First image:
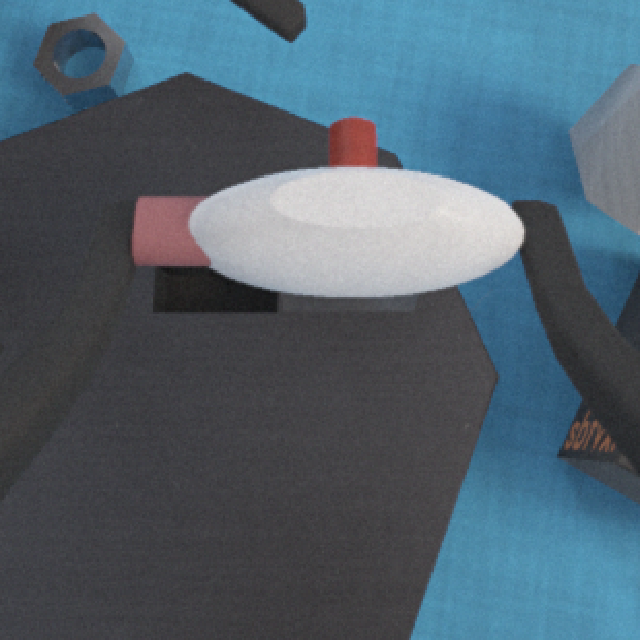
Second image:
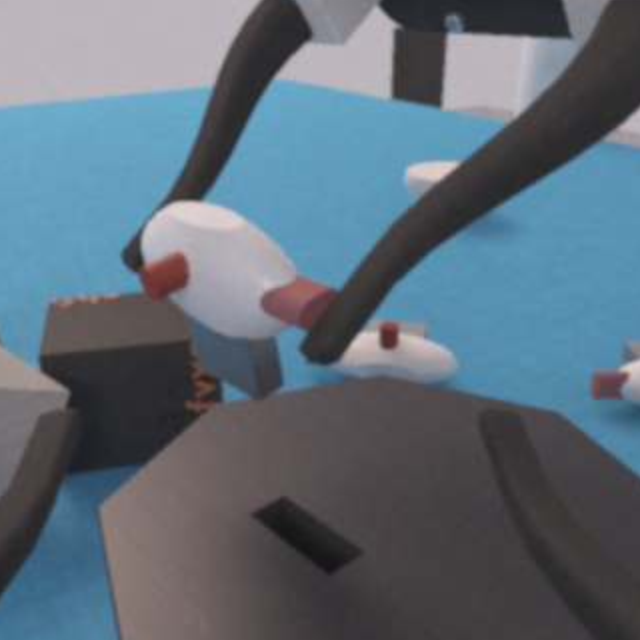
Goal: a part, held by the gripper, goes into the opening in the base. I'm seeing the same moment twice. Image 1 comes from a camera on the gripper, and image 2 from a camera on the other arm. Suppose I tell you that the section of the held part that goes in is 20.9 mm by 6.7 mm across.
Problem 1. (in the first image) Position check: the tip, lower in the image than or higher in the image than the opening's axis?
Lower

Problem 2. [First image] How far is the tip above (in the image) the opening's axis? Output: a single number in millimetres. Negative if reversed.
-4.3

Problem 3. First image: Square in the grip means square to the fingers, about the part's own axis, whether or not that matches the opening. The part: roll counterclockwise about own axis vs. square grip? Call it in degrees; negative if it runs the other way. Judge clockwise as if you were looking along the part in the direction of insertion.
0

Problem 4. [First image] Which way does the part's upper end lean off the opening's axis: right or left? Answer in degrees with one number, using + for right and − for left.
1

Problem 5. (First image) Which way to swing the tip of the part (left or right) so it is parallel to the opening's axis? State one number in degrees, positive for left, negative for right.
-1

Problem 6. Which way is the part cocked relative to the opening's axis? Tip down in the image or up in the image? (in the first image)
Down

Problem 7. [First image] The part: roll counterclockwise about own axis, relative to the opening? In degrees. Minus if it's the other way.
0
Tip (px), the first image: (348, 291)
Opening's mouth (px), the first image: (215, 287)
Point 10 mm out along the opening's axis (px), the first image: (208, 278)
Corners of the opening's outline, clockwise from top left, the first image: (155, 263), (278, 263), (277, 312), (152, 312)
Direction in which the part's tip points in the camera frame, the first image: [-0.01, 0.47, 0.88]
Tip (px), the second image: (240, 377)
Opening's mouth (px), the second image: (305, 532)
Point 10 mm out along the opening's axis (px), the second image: (304, 491)
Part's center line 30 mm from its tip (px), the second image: (211, 245)
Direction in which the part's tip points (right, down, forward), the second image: [0.15, 0.83, 0.54]
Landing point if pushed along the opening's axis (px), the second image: (245, 469)
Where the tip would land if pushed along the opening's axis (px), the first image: (345, 310)

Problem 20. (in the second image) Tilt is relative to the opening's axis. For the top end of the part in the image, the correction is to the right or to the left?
right

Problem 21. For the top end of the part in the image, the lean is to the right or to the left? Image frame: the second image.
left
